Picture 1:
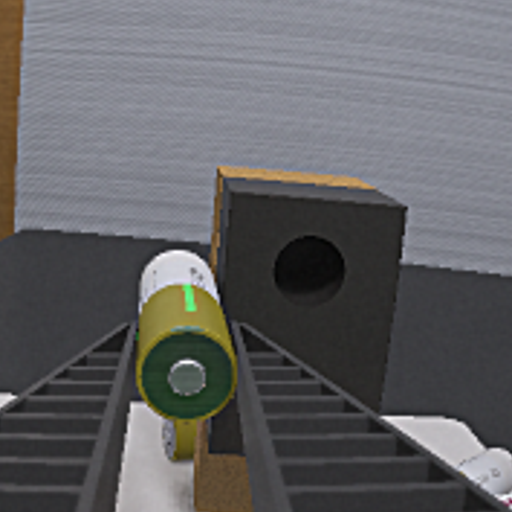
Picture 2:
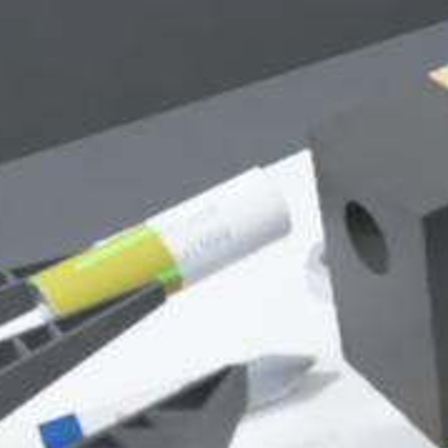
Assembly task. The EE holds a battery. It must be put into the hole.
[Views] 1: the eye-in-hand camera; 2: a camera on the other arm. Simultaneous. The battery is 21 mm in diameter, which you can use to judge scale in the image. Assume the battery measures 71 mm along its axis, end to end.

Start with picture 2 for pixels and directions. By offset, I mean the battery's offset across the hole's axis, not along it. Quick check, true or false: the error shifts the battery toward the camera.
False
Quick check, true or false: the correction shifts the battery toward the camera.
True
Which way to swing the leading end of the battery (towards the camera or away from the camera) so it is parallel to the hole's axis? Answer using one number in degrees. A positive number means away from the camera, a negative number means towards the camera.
-1
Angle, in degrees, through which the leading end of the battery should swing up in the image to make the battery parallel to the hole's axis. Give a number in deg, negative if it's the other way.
-2
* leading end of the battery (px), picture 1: [177, 286]
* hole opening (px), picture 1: [309, 271]
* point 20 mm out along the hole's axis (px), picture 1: [320, 287]
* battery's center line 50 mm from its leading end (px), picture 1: [183, 344]
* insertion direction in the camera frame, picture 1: [-0.01, -0.29, 0.96]
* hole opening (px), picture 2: [366, 238]
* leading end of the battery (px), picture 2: [272, 202]
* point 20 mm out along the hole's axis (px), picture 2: [302, 269]
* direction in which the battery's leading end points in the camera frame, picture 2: [0.78, -0.48, 0.40]
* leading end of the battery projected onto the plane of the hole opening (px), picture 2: [293, 193]
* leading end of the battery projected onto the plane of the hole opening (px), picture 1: [177, 280]
